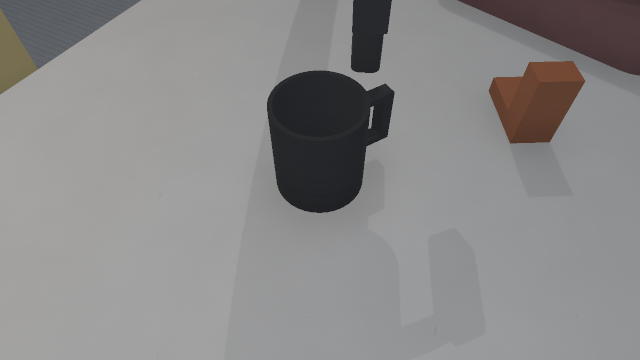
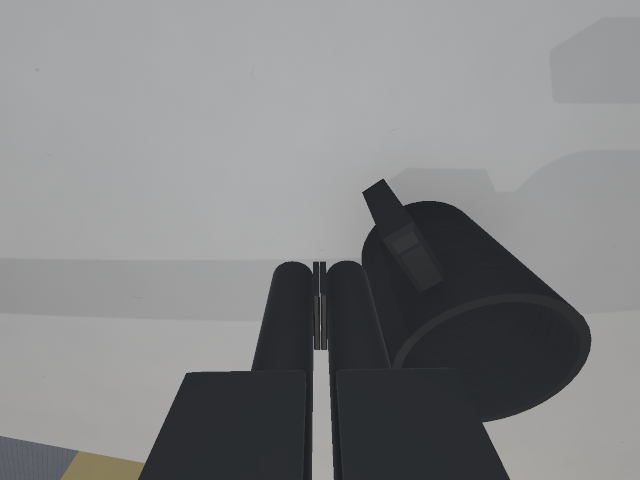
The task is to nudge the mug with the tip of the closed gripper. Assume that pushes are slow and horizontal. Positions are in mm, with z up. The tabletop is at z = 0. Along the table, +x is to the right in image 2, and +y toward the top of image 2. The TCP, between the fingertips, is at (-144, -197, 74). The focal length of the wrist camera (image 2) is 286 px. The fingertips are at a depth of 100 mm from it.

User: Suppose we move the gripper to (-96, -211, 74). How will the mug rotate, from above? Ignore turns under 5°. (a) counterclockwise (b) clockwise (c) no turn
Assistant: b

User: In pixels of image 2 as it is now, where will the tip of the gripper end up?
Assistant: (450, 316)

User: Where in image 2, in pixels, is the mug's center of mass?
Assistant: (434, 282)

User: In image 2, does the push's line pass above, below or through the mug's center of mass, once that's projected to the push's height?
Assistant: Above it

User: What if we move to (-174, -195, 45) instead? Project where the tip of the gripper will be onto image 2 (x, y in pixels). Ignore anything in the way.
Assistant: (250, 243)

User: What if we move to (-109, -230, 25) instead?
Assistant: (383, 280)

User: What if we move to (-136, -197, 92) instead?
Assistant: (349, 327)

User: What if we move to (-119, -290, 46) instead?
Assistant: (362, 384)

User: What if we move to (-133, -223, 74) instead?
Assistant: (347, 340)

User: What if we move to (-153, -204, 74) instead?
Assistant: (296, 302)

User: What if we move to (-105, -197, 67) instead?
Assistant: (424, 275)

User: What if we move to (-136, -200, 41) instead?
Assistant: (338, 247)
